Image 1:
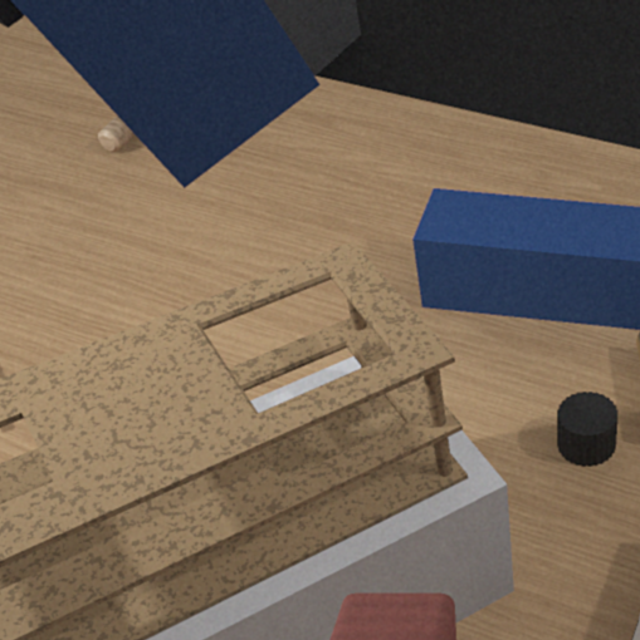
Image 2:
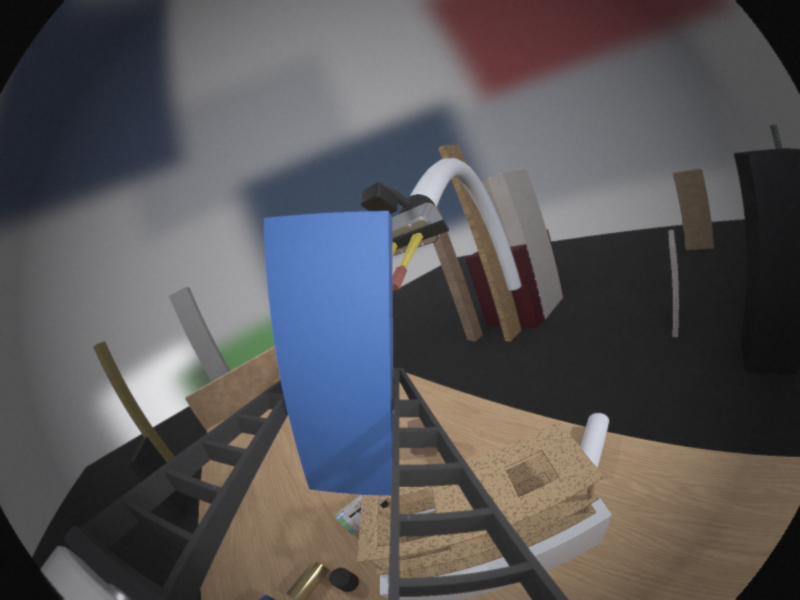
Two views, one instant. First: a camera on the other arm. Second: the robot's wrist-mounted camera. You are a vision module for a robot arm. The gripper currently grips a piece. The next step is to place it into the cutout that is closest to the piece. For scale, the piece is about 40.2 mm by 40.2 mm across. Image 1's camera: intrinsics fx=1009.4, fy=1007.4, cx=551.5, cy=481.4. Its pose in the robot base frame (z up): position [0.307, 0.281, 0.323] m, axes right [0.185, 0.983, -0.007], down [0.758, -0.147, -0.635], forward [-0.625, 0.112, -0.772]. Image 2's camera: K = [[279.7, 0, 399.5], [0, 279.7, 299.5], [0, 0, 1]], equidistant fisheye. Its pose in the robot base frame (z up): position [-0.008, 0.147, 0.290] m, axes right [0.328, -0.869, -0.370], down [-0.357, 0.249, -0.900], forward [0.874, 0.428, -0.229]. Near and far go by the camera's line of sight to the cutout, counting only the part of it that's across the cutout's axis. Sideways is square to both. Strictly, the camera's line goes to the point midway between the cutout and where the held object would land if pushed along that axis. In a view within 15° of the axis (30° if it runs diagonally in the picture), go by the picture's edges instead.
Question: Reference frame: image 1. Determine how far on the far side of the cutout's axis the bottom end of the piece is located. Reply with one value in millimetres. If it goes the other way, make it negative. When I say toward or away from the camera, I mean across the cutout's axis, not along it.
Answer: 9

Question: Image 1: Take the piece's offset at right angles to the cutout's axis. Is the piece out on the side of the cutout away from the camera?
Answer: Yes

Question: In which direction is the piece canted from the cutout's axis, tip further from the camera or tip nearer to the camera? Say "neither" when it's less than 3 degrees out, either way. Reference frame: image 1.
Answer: further

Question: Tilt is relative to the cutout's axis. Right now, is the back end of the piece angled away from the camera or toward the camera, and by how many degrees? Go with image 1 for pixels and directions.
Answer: Toward the camera, 5 degrees

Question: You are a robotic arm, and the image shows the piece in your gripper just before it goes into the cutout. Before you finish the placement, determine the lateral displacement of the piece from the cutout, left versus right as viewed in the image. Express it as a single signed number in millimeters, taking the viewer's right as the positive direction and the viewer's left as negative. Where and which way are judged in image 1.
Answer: -2 mm

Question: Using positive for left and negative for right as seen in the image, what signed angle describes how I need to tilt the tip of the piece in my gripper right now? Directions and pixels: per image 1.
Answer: 21°

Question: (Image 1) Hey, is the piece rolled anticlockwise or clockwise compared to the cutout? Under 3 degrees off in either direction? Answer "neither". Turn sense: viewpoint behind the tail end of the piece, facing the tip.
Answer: neither
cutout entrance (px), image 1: (296, 338)
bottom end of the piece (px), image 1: (222, 97)
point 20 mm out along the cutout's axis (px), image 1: (282, 285)
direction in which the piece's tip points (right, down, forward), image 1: [0.32, 0.43, 0.84]
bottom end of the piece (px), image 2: (355, 464)
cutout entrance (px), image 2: (404, 516)
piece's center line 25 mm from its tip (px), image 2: (350, 430)
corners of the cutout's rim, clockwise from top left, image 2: (377, 499), (430, 486), (438, 533), (376, 546)
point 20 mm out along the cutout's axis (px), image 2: (393, 502)
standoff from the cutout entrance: 72 mm
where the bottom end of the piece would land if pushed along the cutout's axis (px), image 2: (404, 526)
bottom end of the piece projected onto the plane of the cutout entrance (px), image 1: (284, 320)

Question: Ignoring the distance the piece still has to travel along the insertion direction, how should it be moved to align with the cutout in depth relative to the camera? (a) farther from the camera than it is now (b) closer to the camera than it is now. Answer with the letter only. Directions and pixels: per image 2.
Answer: a

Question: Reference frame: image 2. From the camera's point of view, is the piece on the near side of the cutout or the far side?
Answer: The near side.
